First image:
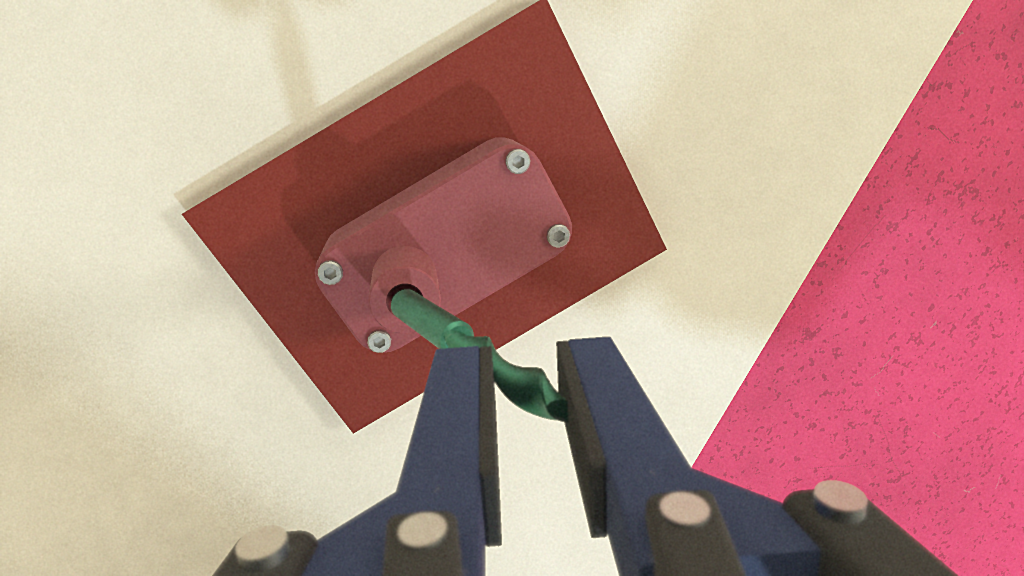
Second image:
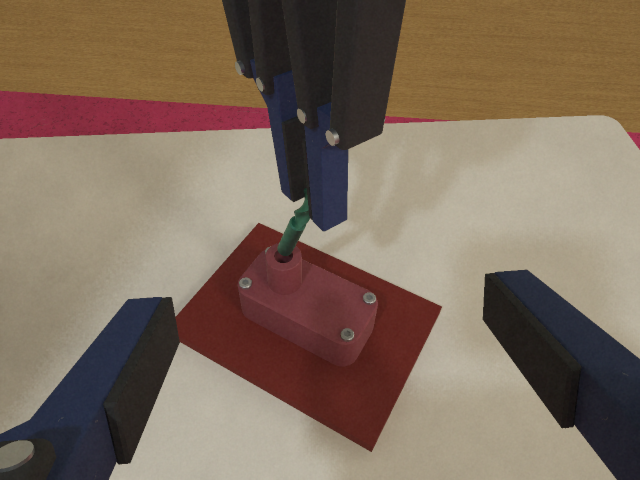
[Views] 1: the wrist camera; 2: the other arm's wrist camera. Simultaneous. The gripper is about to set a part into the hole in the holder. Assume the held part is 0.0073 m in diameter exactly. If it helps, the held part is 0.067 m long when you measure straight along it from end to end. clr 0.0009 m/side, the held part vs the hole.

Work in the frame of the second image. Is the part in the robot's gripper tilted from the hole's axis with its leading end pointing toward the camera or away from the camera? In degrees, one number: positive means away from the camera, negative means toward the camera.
17

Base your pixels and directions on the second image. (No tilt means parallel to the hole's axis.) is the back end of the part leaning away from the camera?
no

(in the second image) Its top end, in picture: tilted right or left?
right

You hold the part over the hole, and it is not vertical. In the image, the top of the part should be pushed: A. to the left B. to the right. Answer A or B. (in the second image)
A

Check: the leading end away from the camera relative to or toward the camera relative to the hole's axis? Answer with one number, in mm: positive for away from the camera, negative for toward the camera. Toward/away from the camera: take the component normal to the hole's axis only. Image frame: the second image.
0.4

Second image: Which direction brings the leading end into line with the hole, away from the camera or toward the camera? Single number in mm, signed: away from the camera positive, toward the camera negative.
-0.4

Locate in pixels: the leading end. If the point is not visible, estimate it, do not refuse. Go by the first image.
(404, 303)

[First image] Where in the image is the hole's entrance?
(405, 301)

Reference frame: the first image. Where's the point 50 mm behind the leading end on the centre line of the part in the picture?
(507, 372)

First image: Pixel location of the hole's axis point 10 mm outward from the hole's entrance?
(405, 315)

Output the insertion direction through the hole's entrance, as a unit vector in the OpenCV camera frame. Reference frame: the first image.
[-0.16, -0.31, 0.94]

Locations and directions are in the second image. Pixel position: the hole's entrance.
(283, 255)

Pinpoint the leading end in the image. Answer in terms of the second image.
(284, 249)

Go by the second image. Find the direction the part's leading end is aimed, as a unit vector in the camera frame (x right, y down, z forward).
[-0.25, 0.39, 0.89]

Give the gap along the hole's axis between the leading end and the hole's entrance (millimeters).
4.2 mm

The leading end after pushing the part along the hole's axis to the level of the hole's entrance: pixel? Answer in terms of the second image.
(285, 254)

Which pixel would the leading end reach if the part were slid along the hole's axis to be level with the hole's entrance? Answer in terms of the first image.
(404, 298)
